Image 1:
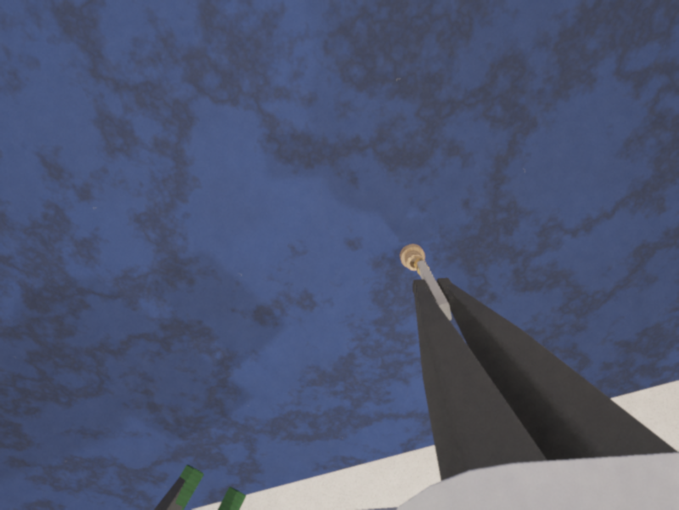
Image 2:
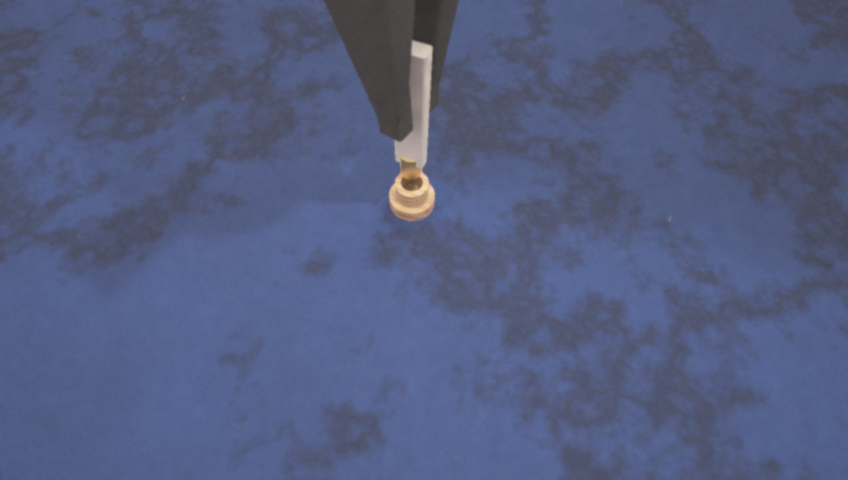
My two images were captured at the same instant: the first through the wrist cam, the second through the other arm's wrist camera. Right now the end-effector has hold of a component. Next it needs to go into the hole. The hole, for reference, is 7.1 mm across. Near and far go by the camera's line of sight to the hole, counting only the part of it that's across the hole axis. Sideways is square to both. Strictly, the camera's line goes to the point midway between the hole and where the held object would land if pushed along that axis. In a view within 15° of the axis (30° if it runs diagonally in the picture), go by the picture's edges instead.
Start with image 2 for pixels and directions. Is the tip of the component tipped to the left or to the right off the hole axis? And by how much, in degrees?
0.0°

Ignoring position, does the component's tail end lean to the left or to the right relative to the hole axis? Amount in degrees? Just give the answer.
0.0°

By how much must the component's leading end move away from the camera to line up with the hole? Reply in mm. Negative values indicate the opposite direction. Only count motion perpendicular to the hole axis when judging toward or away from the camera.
-2

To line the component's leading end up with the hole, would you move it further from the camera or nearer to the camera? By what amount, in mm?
nearer, 2 mm
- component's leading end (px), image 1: (419, 262)
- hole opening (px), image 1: (415, 263)
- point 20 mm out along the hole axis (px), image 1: (424, 280)
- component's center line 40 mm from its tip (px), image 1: (439, 302)
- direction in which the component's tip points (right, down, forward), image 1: [-0.04, -0.46, 0.89]
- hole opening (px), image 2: (411, 182)
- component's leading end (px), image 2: (411, 171)
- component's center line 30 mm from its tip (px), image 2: (410, 101)
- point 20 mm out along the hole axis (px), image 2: (411, 139)
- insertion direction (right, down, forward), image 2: [-0.01, 0.52, 0.85]
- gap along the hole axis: 3 mm
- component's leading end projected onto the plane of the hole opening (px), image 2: (411, 176)
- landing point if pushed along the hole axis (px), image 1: (418, 260)

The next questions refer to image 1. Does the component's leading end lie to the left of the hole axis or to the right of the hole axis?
right
